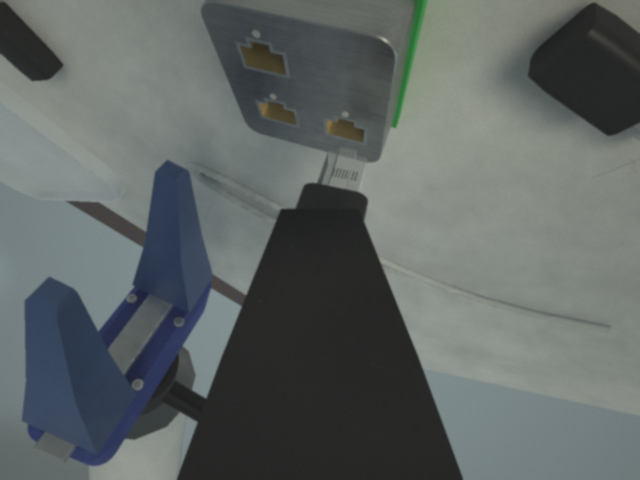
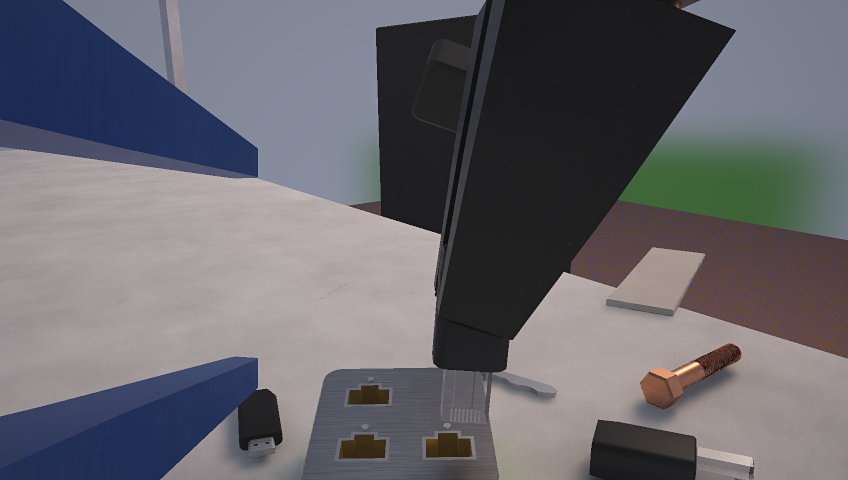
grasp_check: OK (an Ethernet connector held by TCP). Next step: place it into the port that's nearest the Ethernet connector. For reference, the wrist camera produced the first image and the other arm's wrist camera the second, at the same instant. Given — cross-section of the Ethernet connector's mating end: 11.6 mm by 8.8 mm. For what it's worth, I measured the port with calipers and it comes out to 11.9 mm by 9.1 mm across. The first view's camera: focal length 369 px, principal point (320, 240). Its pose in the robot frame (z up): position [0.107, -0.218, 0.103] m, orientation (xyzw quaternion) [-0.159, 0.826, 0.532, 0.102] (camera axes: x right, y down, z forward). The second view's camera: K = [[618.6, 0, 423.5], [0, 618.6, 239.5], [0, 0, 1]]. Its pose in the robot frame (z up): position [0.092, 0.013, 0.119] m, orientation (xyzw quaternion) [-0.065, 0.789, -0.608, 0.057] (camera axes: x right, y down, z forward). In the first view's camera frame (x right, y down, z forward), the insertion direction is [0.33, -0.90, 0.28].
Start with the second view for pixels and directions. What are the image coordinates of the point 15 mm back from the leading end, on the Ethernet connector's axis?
(468, 362)
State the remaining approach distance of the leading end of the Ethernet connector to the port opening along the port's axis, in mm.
9.7 mm
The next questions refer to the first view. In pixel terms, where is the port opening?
(345, 131)
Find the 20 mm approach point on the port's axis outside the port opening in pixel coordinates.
(324, 187)
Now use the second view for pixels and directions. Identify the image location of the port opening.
(448, 447)
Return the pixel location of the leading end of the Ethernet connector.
(463, 417)
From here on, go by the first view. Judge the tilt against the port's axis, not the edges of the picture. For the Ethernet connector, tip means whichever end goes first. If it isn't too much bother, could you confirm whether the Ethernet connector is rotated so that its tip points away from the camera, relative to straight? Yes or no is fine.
Yes
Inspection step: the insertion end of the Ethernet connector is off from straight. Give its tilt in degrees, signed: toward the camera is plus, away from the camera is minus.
-13°
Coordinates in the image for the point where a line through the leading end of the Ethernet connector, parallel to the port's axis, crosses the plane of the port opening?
(356, 134)
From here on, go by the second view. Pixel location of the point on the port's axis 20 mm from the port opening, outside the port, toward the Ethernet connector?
(449, 384)
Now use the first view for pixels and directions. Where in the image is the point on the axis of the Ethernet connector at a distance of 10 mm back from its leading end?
(339, 186)
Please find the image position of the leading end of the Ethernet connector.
(347, 161)
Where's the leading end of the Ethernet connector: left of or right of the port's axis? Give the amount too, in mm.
3.6 mm right
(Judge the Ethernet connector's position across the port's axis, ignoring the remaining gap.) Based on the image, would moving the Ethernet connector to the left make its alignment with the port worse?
No
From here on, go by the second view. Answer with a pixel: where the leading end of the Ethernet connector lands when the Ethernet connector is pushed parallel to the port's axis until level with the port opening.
(462, 447)
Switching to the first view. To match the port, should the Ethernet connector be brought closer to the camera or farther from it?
Farther
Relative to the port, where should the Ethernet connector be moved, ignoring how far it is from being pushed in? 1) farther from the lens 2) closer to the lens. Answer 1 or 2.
1
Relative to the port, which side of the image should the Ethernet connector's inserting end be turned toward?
Right
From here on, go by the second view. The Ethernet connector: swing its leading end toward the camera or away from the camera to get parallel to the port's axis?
Away
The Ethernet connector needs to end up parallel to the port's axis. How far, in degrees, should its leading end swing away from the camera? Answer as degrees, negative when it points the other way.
13
